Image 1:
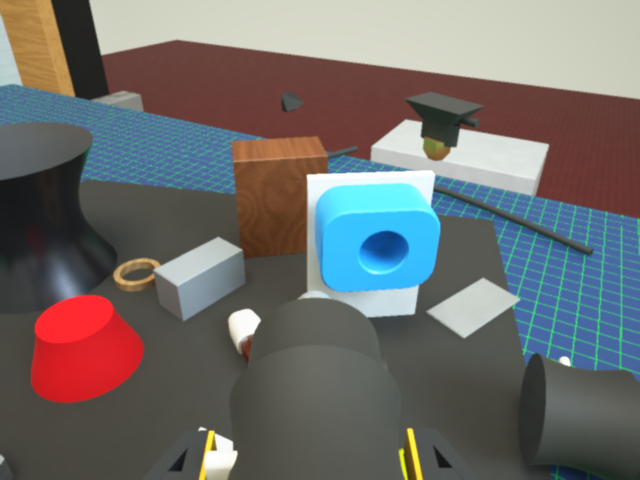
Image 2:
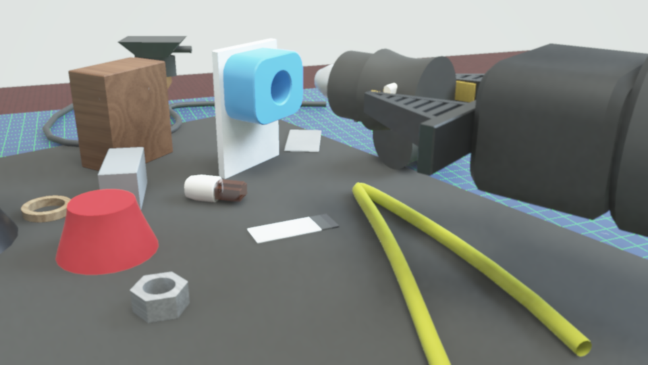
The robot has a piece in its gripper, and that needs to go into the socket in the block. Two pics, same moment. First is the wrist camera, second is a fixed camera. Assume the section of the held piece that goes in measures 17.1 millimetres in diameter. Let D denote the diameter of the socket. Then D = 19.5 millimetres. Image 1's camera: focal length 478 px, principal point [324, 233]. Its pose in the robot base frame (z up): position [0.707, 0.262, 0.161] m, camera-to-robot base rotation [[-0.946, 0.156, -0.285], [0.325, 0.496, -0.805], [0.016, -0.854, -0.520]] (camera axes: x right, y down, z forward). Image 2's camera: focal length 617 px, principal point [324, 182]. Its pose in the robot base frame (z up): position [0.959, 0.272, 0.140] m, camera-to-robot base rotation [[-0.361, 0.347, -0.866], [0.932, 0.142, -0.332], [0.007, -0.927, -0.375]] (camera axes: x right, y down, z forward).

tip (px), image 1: [314, 304]
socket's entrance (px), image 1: [383, 253]
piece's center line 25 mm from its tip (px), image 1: [315, 371]
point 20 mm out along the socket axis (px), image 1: [395, 283]
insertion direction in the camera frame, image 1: [-0.12, -0.52, 0.85]
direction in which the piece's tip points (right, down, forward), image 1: [-0.02, -0.52, 0.86]
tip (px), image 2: [320, 79]
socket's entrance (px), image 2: [281, 87]
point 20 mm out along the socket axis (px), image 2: [309, 92]
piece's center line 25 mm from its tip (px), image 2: [361, 86]
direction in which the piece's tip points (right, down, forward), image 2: [-0.78, -0.24, 0.58]
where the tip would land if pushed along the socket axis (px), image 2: [244, 67]
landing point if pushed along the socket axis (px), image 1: [301, 219]

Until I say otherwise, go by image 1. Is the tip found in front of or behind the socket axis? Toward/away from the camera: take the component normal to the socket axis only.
in front

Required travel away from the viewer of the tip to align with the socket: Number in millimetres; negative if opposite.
+25.3

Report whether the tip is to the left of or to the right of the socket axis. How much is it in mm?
27.0 mm left

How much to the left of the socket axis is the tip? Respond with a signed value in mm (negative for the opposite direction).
+27.0

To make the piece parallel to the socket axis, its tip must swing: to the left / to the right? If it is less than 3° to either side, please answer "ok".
left

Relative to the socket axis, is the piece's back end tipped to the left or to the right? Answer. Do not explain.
left

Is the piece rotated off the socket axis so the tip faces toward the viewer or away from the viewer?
away

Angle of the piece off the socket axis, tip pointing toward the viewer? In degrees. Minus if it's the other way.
-1.7

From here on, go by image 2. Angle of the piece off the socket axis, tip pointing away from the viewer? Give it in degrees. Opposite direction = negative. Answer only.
+5.1

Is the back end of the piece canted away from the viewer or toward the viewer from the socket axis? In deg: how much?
5.1° toward
